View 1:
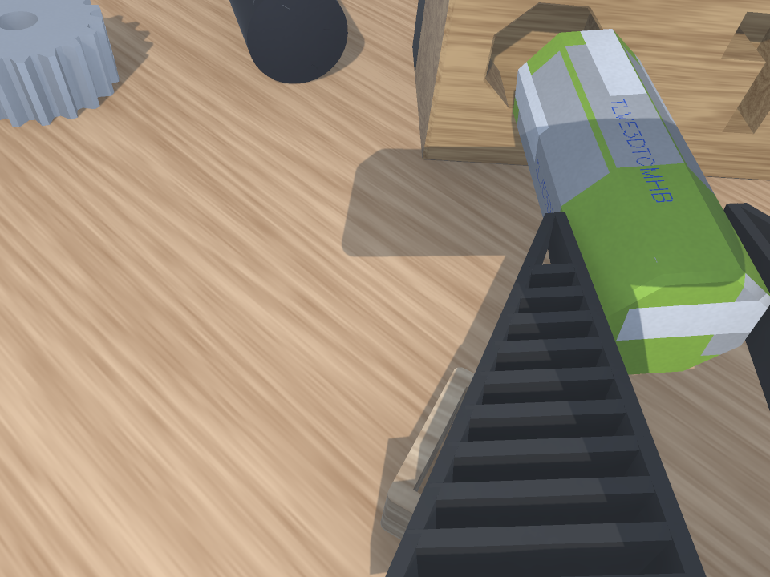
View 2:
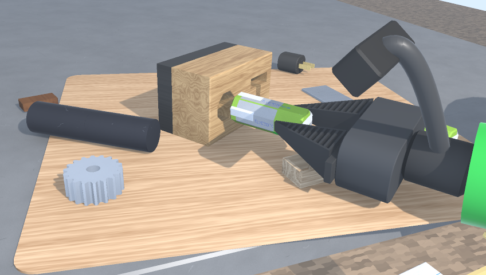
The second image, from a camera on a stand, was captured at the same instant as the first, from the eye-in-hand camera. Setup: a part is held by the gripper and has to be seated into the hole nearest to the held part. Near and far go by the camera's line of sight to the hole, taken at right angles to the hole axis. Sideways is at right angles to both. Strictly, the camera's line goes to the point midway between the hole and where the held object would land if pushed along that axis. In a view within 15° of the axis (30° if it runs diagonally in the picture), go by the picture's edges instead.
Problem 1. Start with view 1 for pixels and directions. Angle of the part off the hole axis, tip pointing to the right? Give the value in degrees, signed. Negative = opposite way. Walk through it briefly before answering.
Tip at (573, 84)
50 mm back along its center line: (635, 237)
If it were straight, that would be at (631, 237)
The difference has a component of 4.4 px to the right
At about 5.89 px/mm, that's 4.4 / 5.89 = 0.7 mm
Its rear end leans asin(0.7 / 50) = 1° that way, so its tip points to the left
Final answer: -1

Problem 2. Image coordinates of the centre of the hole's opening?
(546, 62)

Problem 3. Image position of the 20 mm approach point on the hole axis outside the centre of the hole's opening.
(562, 110)

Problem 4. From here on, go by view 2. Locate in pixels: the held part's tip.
(237, 106)

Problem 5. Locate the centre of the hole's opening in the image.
(226, 106)

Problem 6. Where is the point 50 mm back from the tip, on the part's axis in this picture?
(284, 120)

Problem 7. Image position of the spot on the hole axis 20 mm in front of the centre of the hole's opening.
(244, 111)

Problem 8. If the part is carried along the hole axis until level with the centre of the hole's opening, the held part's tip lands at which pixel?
(229, 104)

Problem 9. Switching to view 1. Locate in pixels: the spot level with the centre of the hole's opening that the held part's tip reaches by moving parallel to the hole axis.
(564, 61)

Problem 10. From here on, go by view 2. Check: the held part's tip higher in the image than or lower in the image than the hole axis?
higher

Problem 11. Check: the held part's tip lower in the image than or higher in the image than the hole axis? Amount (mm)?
higher, 2.6 mm

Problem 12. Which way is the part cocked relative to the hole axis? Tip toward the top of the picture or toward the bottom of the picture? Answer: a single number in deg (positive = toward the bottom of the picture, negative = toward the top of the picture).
1
